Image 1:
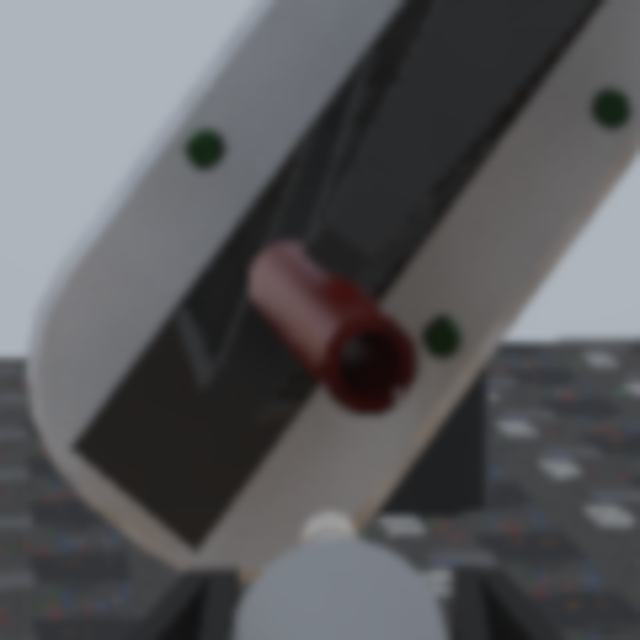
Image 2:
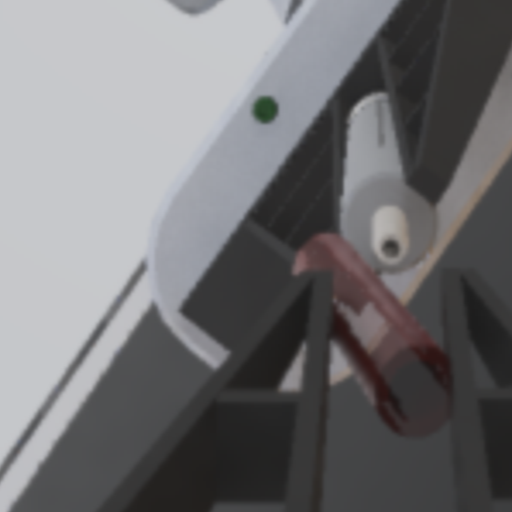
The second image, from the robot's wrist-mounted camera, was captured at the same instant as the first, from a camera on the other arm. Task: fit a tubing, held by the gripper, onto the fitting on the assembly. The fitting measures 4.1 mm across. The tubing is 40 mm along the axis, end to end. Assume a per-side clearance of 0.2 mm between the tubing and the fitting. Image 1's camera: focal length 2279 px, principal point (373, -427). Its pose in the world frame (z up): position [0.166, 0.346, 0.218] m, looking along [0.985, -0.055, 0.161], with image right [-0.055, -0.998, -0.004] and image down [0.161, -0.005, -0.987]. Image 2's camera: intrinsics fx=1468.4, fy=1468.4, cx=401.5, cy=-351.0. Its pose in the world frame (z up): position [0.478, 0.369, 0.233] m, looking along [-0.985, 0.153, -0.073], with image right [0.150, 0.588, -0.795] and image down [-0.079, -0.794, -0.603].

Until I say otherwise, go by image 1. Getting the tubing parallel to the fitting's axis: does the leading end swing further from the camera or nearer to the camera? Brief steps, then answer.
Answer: Leading end at (370, 365)
30 mm back along its center line: (306, 300)
If it were straight, that would be at (350, 235)
The difference has a component of 56.0 px further from the camera
At about 12.57 px/mm, that's 56.0 / 12.57 = 4.5 mm
Its back end leans asin(4.5 / 30) = 9° that way, so its leading end points nearer to the camera
=> Further

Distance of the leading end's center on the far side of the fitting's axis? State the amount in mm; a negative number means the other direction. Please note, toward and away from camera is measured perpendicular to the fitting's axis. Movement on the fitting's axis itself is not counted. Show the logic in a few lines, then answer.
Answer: Image 1: leading end at (370, 365), fitting at (329, 538)
Image 2: leading end at (325, 266), fitting at (391, 248)
Let g be the gap along the axis, d the offset away from image 1's camera, and s the offset to the right in image 1
s ≈ 3.9 mm
In image 1 it looks 10.2 mm out along the axis: 0.39 g - 0.92 d + 0.03 s = 10.2
In image 2 it looks 1.2 mm out along the axis: 0.21 g + 0.71 d + 0.67 s = 1.2
Solving: g = 12.5 mm, d = -5.7 mm
=> -5.7

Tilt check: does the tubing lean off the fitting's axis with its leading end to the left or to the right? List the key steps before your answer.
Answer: Leading end at (370, 365)
30 mm back along its center line: (306, 300)
If it were straight, that would be at (350, 235)
The difference has a component of 51.8 px to the left
At about 12.61 px/mm, that's 51.8 / 12.61 = 4.1 mm
Its back end leans asin(4.1 / 30) = 8° that way, so its leading end points to the right
=> Right
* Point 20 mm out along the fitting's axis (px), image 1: (318, 417)
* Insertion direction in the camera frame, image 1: [0.05, 0.00, -1.00]
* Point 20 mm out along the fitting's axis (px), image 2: (394, 295)
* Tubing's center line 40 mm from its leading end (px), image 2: (417, 390)
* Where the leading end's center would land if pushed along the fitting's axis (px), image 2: (329, 239)
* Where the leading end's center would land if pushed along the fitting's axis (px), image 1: (382, 436)
